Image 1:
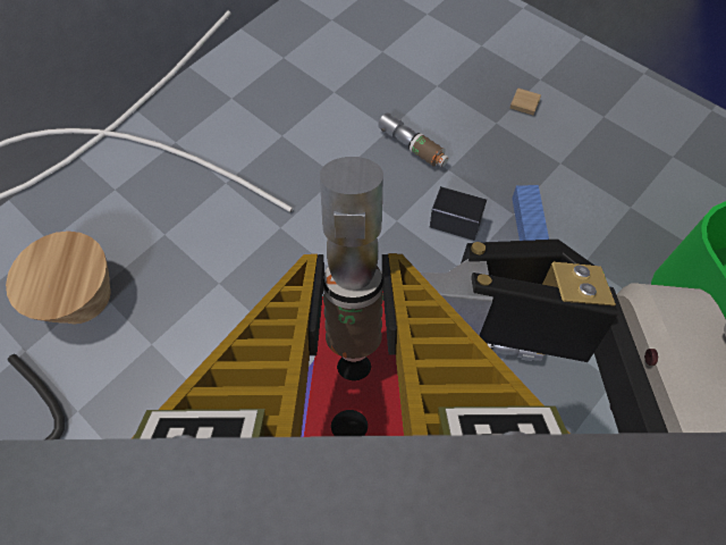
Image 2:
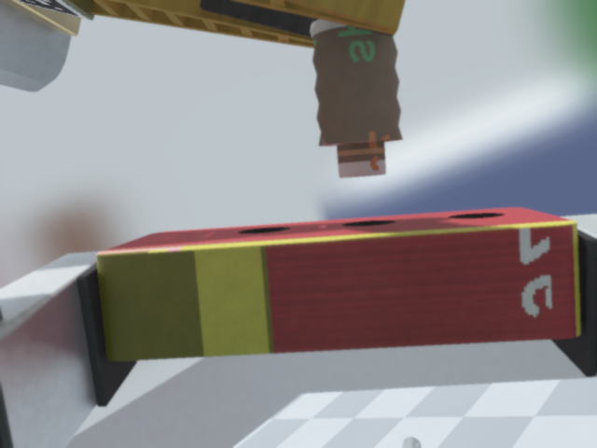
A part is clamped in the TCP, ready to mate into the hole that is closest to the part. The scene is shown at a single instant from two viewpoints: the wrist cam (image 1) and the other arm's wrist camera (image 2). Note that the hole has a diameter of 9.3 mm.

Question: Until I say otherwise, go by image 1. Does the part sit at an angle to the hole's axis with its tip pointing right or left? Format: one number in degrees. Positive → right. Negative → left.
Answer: 0
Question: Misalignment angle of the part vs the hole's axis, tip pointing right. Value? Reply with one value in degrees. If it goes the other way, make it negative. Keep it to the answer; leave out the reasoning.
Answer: 0
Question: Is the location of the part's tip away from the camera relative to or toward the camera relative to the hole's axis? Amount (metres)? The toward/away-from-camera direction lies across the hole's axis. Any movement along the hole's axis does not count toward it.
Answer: 0.0005 m toward
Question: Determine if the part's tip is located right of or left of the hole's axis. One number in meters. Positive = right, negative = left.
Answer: 0.0000
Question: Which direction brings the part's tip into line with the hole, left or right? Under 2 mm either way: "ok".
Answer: ok
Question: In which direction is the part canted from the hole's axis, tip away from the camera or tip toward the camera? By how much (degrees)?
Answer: 0 degrees
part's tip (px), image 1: (353, 349)
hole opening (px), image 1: (354, 366)
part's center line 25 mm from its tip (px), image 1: (352, 282)
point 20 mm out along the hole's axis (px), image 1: (353, 318)
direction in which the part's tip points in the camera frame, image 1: [0.00, 0.71, 0.71]
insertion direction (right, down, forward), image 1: [0.00, 0.71, 0.71]
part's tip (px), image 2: (362, 176)
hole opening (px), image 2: (368, 223)
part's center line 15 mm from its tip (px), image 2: (356, 87)
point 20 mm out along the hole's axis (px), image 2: (360, 105)
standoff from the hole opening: 0.0081 m
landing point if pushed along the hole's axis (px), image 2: (365, 223)
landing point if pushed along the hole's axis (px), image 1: (354, 367)
